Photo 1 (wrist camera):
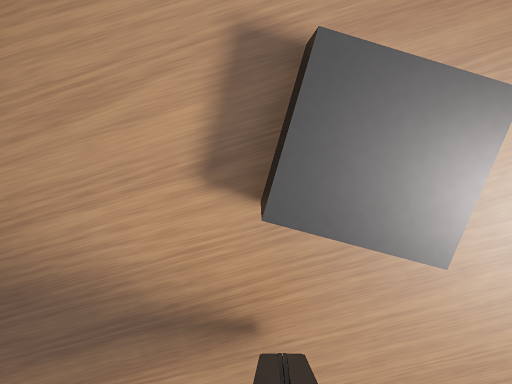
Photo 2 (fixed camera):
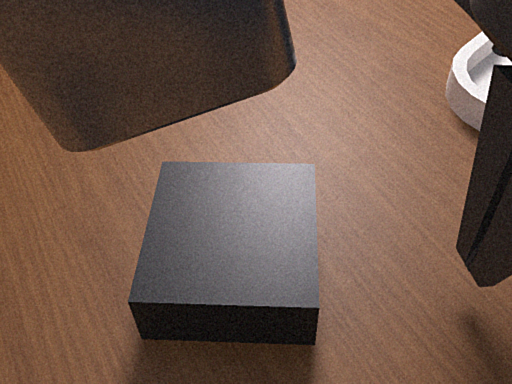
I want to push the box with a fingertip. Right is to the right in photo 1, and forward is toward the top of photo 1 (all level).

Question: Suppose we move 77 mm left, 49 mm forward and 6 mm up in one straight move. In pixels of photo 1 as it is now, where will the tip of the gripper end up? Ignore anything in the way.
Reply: (39, 235)

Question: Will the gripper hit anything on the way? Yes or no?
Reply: No

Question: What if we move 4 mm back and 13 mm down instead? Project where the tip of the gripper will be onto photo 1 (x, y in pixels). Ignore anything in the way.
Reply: (279, 344)
